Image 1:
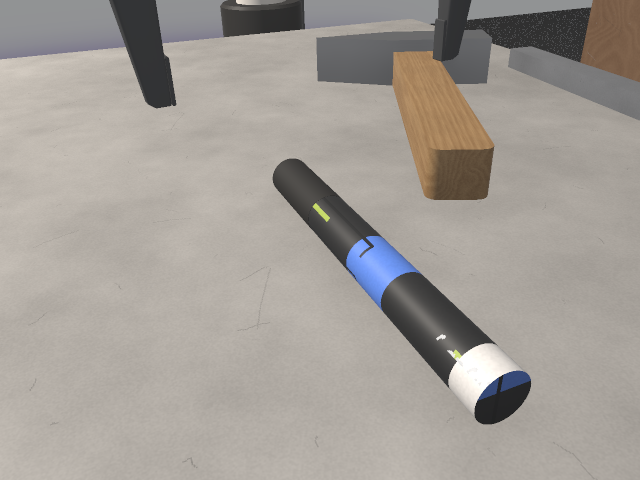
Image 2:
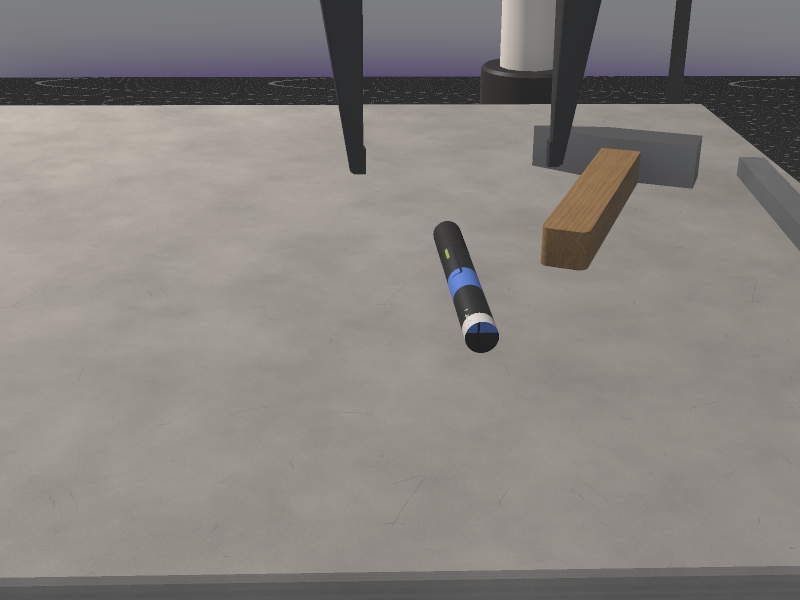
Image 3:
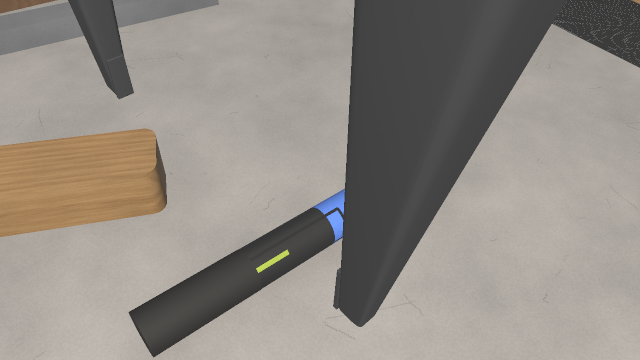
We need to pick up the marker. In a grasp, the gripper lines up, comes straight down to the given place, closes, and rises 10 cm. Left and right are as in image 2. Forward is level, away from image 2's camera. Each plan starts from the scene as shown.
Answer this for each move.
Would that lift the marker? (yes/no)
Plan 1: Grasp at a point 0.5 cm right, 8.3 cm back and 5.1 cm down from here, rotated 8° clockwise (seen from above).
yes
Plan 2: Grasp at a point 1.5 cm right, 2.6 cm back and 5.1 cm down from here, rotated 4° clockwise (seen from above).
yes
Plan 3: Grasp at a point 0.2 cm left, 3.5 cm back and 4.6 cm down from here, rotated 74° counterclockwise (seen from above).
no
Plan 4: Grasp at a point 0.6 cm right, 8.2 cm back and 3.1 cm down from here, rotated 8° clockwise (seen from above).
no
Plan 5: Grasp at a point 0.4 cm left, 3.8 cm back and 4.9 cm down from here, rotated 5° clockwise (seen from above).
yes
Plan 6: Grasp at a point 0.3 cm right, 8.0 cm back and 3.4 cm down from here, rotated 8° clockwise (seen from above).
no
